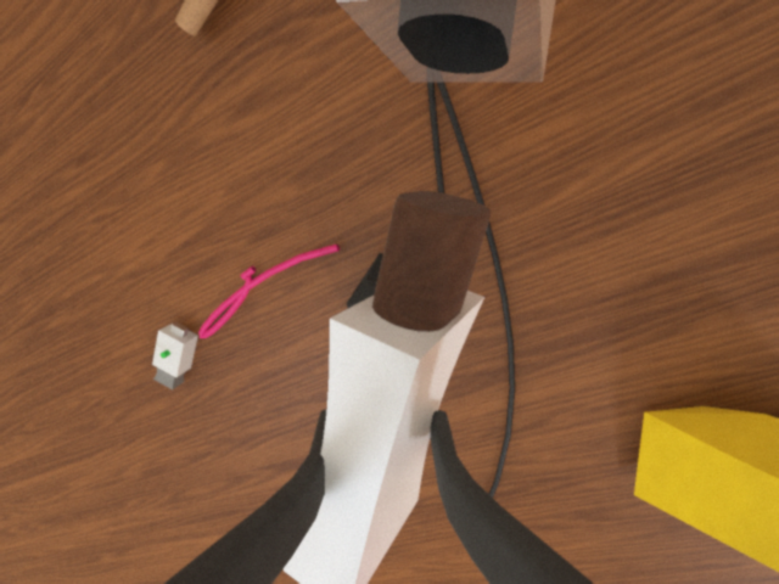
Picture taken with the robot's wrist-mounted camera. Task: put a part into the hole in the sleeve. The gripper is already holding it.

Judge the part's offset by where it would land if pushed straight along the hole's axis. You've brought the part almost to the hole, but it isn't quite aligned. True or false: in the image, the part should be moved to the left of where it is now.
True
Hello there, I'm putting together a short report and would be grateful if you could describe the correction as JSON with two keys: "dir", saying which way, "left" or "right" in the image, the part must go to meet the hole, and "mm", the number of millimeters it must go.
{"dir": "left", "mm": 1.7}
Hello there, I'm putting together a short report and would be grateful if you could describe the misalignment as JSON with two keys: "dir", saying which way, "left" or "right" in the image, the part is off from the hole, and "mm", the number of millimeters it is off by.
{"dir": "right", "mm": 1.7}
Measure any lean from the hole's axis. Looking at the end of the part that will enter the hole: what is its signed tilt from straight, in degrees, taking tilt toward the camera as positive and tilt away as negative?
12°
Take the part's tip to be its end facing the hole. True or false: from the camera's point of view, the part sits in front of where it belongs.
True
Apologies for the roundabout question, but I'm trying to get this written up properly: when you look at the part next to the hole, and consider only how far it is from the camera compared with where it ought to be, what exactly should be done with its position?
Move it farther from the camera
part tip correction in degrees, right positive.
-8
